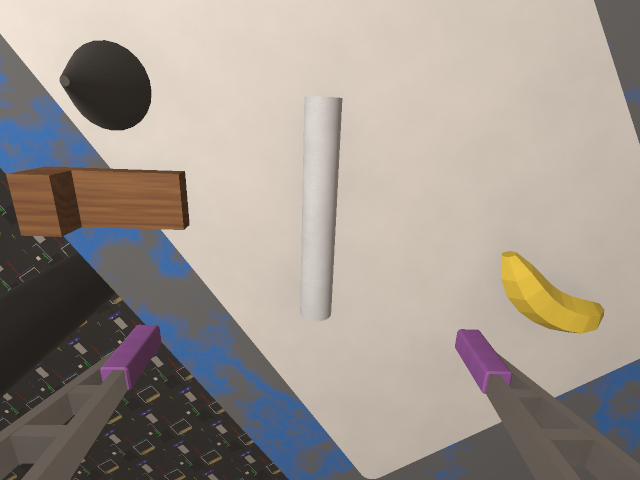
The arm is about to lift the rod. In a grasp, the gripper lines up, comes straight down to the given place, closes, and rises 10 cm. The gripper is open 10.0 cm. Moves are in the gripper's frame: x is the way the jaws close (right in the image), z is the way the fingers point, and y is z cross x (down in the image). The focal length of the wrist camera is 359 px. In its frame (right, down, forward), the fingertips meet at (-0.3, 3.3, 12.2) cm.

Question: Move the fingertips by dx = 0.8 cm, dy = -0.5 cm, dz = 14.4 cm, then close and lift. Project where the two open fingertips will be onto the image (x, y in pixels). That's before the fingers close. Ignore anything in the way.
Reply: (253, 211) and (393, 214)

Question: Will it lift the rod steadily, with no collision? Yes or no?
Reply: No
